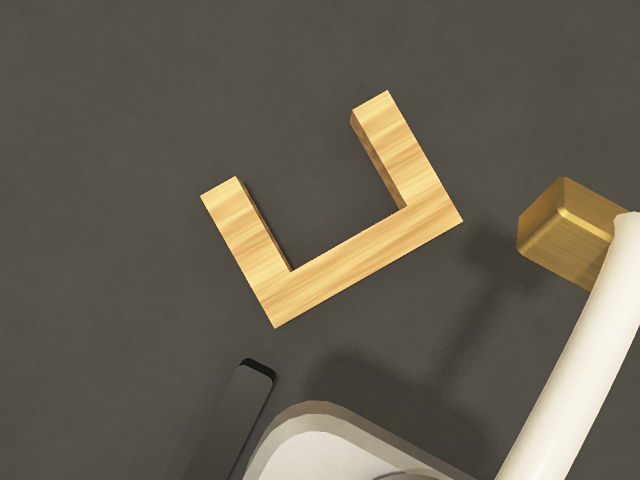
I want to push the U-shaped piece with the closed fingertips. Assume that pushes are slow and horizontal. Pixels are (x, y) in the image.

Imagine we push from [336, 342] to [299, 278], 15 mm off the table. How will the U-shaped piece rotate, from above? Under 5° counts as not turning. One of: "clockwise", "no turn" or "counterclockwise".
clockwise
